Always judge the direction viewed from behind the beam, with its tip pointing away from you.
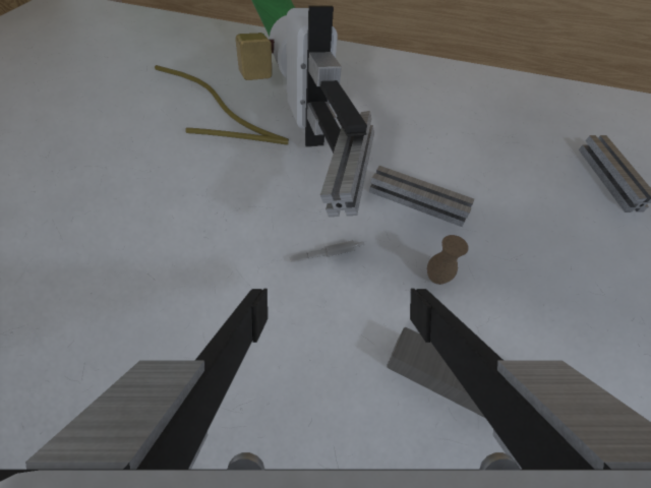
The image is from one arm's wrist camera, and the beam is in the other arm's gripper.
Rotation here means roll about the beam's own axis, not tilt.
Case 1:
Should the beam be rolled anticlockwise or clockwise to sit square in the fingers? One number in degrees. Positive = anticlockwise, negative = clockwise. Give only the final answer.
+19

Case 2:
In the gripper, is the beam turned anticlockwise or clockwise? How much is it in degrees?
Clockwise, 19 degrees
